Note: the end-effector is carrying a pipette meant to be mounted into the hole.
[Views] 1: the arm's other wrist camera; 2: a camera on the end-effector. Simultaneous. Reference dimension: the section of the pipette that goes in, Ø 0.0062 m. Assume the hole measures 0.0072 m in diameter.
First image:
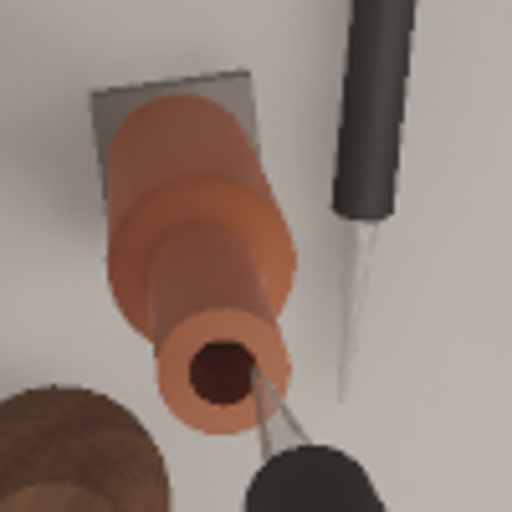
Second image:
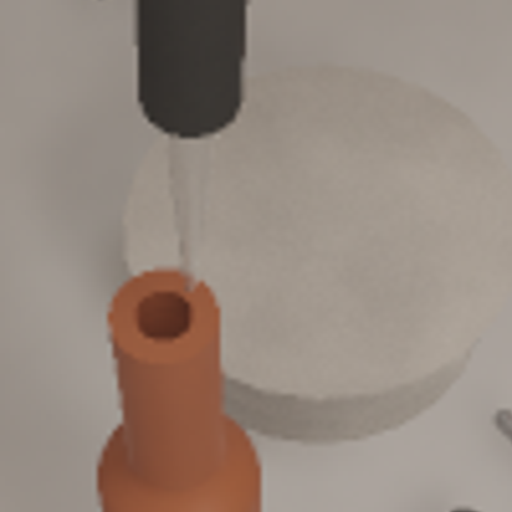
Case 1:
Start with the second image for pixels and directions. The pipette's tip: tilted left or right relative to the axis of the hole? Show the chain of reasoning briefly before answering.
Tip at (189, 288)
30 mm back along its center line: (190, 124)
If it were straight, that would be at (179, 123)
The difference has a component of 11.0 px right
At about 9.68 px/mm, that's 11.0 / 9.68 = 1.1 mm
Its rear end leans asin(1.1 / 30) = 2° that way, so its tip points left
Answer: left

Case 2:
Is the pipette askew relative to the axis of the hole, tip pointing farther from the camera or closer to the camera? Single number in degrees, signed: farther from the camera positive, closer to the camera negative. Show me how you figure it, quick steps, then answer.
If it were straight, the pipette would be seen about 34° from end-on
It's seen about 34° from end-on
Its rear end leans 34 - 34 = 0°
Answer: 0

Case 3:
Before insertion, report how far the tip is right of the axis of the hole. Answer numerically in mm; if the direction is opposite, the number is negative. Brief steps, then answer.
Tip at (189, 288), hole at (163, 315)
Gap along the axis ≈ 5.6 mm
Pushed straight in, it lands at (191, 314)
Its miss has a component of 27.7 px right
Scale that way ≈ 8.09 px/mm
Offset = 27.7 / 8.09 = 3.4 mm
Answer: 3.4
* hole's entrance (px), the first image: (223, 372)
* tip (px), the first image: (256, 372)
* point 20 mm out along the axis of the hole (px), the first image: (238, 444)
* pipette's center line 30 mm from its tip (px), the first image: (301, 486)
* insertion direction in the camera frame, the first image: [0.01, -0.25, 0.97]
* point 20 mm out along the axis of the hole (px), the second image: (154, 217)
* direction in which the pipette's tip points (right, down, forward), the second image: [-0.01, 0.38, 0.93]
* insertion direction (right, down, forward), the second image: [0.03, 0.38, 0.92]
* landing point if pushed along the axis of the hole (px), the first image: (251, 355)

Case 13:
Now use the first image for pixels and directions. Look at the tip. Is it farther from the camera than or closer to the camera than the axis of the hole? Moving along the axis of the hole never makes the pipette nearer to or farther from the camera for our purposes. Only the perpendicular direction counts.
closer
